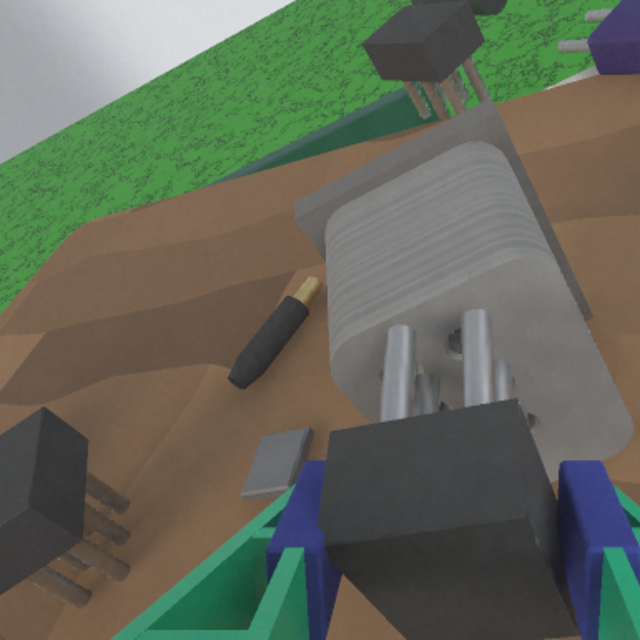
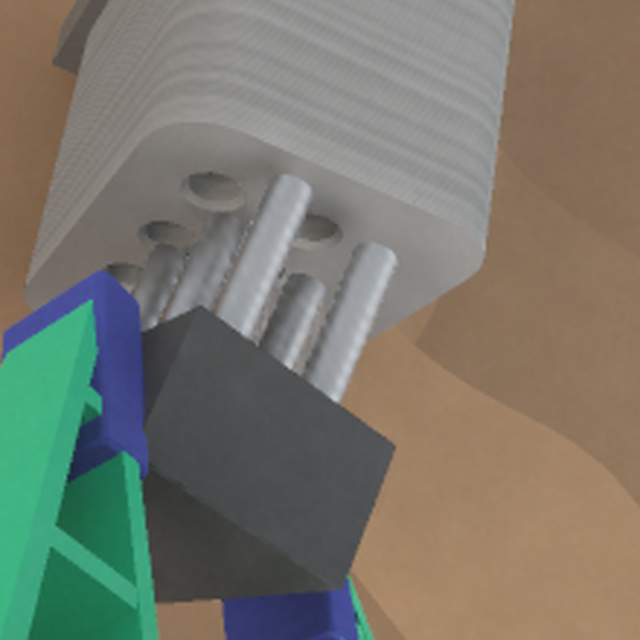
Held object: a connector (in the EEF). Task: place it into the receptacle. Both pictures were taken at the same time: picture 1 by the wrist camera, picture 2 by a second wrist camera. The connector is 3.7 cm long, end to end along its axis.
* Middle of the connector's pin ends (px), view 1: [461, 375]
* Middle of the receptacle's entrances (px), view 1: [464, 401]
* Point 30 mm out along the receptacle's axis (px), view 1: [499, 549]
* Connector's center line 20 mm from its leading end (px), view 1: [461, 482]
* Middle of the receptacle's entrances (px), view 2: [213, 256]
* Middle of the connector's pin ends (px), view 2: [267, 256]
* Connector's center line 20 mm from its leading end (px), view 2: [200, 405]
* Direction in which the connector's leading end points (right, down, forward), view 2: [0.39, -0.86, 0.33]
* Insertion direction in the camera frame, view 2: [0.20, -0.93, 0.32]
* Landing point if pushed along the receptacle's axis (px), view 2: [270, 234]
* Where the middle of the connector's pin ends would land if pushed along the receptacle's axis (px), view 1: [458, 364]

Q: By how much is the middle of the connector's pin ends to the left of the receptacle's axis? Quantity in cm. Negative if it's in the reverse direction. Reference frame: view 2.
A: -0.6

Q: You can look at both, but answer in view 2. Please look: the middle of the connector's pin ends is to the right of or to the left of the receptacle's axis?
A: Right

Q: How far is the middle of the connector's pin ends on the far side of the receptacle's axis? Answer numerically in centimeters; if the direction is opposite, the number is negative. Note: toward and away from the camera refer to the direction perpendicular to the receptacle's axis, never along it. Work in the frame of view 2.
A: -0.7

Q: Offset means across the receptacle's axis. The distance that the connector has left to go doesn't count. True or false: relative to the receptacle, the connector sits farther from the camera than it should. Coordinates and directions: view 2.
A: False

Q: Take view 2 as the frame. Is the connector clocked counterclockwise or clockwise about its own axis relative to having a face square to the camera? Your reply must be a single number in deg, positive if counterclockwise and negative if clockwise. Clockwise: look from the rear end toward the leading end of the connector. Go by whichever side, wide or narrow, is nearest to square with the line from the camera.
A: -24

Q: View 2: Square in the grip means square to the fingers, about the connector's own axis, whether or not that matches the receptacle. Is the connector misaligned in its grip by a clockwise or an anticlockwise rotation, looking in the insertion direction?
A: Anticlockwise

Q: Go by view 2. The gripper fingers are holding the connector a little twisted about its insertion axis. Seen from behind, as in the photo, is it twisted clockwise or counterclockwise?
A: Counterclockwise

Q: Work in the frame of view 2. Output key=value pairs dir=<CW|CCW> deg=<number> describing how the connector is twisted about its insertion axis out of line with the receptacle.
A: dir=CW deg=8

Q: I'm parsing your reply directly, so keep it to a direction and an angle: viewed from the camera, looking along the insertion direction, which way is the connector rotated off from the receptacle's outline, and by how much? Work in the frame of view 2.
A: clockwise 8°

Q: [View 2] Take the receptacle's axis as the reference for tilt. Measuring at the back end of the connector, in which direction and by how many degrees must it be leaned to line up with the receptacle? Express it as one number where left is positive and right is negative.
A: -12°

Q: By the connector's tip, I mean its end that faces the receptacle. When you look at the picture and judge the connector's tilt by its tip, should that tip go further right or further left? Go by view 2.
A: The tip should go further left.
